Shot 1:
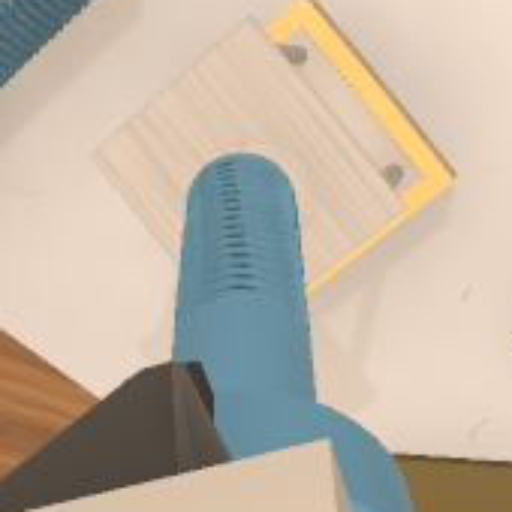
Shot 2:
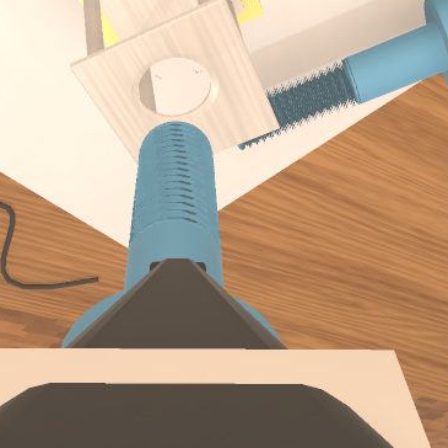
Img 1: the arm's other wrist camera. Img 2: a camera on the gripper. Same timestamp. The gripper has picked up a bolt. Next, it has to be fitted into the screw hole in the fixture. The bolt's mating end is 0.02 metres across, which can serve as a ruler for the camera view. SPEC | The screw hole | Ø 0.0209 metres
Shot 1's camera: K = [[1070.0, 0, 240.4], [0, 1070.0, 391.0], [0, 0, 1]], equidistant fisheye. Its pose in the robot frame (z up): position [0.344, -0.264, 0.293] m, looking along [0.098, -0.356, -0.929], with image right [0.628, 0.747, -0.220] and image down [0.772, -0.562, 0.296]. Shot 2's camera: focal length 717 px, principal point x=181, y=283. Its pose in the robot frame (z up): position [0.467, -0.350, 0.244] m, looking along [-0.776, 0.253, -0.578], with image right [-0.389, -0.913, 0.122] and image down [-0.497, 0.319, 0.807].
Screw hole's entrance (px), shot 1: x=257, y=195
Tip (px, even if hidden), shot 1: x=241, y=201
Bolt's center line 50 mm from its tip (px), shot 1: x=241, y=350
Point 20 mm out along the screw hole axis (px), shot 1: x=235, y=208
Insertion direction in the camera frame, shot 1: [0.22, -0.30, 0.93]
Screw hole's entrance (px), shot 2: x=175, y=90
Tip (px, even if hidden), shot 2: x=176, y=154
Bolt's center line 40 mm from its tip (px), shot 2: x=174, y=231
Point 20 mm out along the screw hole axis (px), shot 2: x=183, y=139
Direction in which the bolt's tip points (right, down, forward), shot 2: [0.00, -0.57, 0.82]
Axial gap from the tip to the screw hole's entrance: 24.1 mm
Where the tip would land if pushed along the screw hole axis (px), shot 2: x=166, y=95
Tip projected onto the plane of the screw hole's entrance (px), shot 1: x=268, y=186
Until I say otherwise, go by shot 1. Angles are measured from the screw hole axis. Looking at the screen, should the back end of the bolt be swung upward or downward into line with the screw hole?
upward
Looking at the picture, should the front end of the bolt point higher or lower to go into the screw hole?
lower
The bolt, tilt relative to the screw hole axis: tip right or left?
Left
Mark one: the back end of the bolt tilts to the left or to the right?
right
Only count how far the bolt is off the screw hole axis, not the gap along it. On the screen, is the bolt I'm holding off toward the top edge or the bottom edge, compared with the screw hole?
top
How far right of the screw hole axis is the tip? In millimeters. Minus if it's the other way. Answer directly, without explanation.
2.1
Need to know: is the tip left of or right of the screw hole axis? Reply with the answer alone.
Right
